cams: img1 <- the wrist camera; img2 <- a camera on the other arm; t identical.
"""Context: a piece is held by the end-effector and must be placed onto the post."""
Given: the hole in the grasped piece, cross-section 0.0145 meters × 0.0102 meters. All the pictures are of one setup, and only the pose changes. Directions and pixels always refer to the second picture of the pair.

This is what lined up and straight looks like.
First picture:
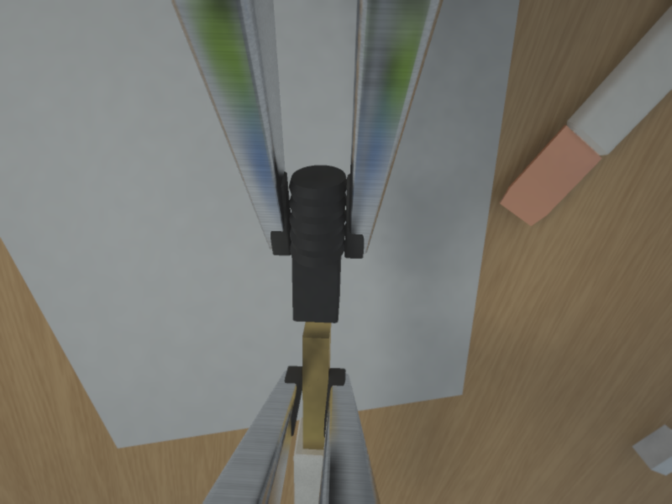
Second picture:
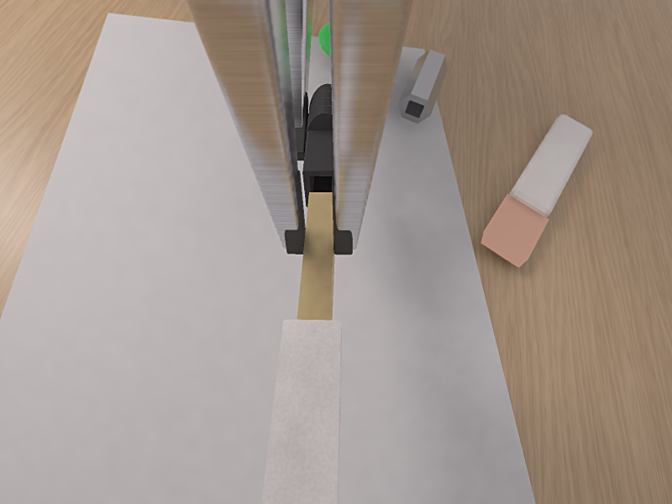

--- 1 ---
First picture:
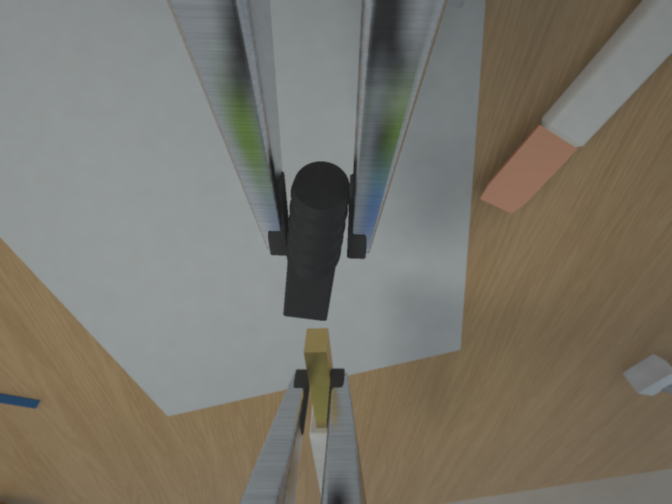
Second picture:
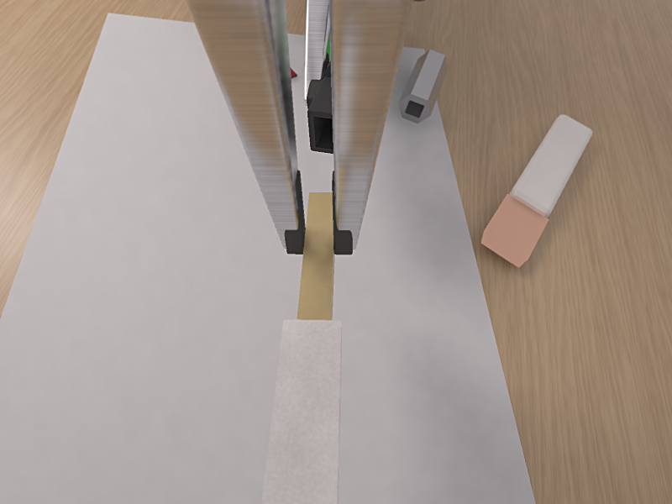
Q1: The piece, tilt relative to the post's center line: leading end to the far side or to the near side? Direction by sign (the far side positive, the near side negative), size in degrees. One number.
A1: +2

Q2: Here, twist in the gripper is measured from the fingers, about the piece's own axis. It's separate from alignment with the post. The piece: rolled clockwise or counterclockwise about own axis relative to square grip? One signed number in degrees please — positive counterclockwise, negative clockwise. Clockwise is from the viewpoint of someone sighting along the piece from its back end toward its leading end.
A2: +1
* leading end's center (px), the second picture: (327, 134)
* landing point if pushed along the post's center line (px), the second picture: (323, 187)
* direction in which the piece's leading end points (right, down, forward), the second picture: [-0.23, 0.78, -0.59]

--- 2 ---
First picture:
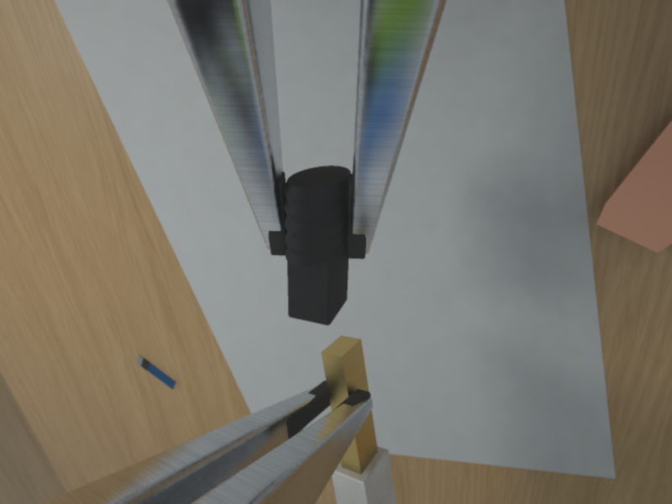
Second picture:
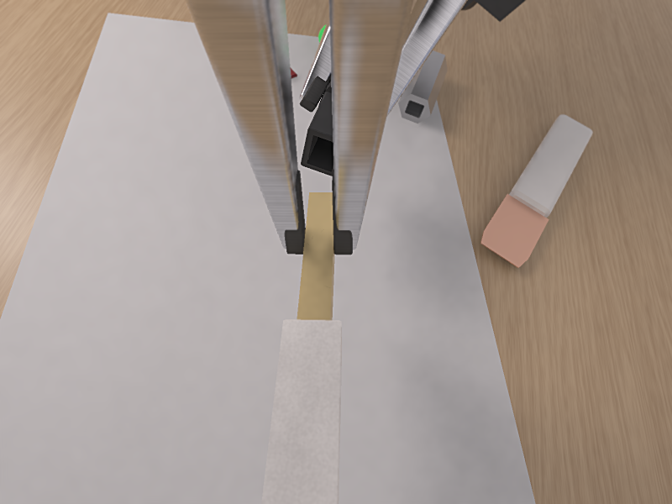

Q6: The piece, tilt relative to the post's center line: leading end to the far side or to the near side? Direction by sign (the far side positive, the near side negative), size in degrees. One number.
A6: +2

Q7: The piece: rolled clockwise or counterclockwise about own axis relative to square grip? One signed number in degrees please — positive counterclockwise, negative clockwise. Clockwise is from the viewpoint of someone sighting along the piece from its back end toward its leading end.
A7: -17

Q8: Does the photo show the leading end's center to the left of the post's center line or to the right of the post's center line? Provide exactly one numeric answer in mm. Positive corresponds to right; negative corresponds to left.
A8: -1.5
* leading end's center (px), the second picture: (322, 154)
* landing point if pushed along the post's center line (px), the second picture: (320, 189)
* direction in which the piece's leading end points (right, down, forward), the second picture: [-0.25, 0.77, -0.58]

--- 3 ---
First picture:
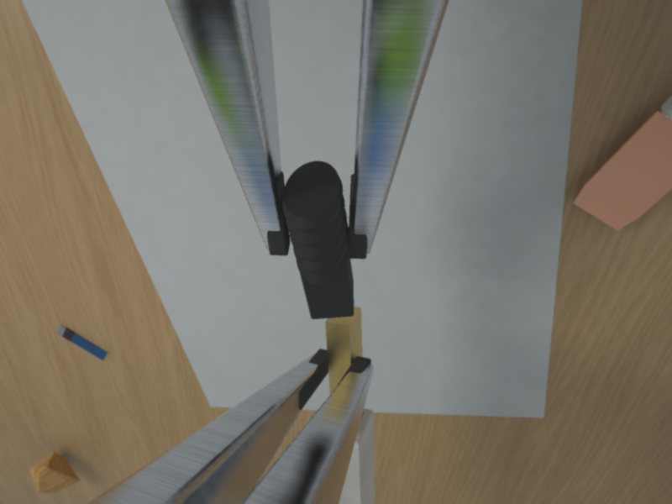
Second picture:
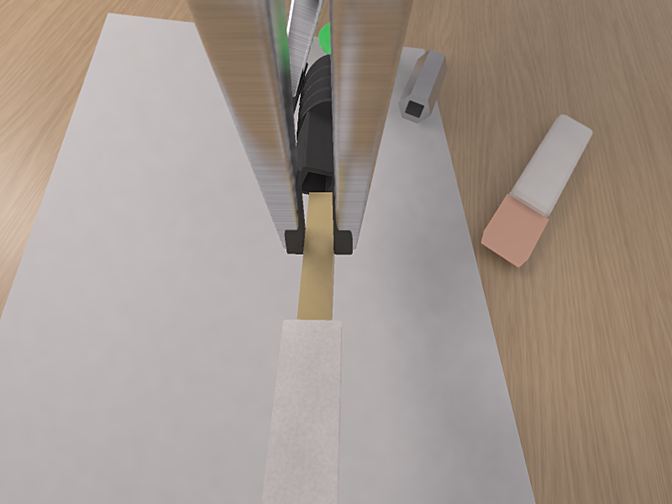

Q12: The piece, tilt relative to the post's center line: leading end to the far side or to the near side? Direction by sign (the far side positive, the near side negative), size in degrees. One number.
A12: +17

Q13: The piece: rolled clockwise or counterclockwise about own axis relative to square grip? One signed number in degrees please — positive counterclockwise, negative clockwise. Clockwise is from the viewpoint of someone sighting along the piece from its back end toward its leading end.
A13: +2

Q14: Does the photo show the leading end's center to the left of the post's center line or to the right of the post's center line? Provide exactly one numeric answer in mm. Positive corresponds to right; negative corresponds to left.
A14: -2.9
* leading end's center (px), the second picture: (316, 183)
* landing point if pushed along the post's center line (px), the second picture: (315, 199)
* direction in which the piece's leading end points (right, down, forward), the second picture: [-0.04, 0.94, -0.35]
